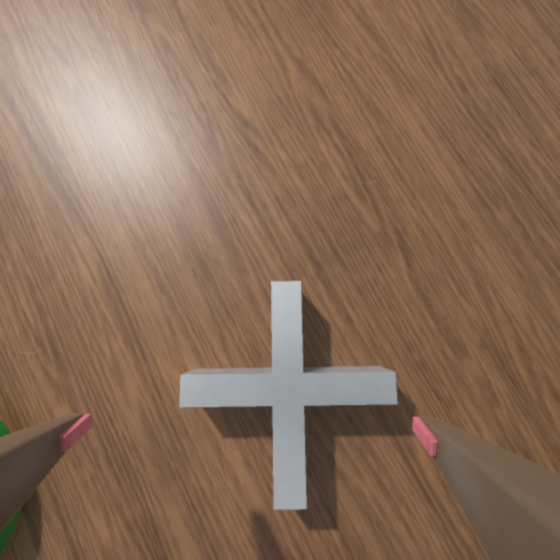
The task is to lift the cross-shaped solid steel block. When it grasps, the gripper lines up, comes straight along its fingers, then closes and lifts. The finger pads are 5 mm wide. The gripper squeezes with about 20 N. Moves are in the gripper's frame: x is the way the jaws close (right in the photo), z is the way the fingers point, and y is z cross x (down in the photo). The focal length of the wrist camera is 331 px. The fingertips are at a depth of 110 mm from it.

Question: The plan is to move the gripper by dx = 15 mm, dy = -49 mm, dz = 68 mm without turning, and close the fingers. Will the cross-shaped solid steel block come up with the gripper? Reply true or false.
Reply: false
